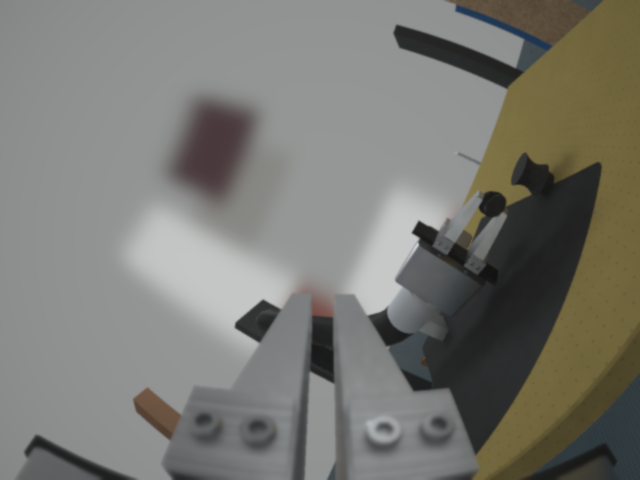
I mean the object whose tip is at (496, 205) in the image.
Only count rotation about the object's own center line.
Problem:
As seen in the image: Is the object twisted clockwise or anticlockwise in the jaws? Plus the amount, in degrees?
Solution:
20° clockwise

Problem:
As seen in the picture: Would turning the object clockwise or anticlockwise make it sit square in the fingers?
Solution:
anticlockwise

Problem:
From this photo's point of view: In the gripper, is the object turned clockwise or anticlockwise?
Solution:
clockwise
